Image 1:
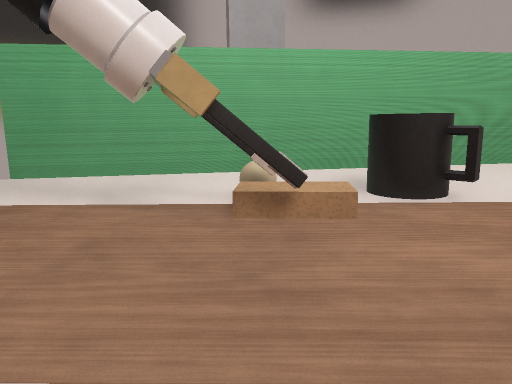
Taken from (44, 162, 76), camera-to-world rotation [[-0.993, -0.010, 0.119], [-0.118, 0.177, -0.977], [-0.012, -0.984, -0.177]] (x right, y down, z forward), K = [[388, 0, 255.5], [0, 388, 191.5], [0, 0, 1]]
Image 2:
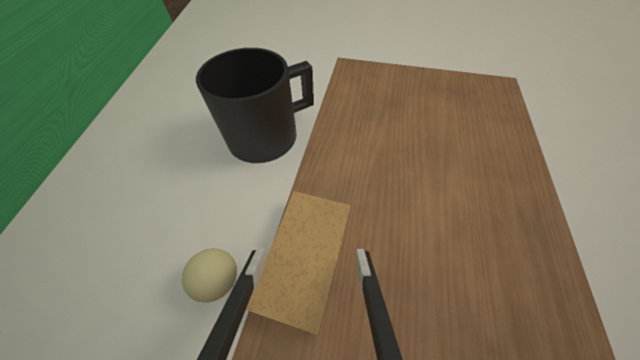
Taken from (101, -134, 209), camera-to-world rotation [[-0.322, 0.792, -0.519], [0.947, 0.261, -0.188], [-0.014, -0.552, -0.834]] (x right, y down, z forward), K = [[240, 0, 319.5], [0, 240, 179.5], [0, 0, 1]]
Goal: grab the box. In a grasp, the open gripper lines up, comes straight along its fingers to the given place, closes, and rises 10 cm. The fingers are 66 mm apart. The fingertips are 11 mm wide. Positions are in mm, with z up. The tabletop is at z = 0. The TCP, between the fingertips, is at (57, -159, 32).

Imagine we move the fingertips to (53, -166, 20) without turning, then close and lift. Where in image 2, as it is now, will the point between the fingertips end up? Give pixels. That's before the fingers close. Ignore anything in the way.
(304, 253)

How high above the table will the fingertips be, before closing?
20 mm

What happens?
It's held firmly, and lifts cleanly.
